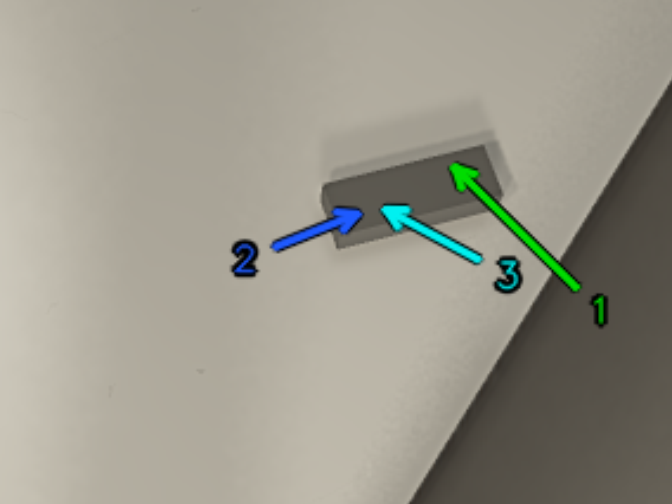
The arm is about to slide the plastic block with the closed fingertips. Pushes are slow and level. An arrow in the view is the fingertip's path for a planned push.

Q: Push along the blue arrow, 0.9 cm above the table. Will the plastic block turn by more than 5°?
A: No.
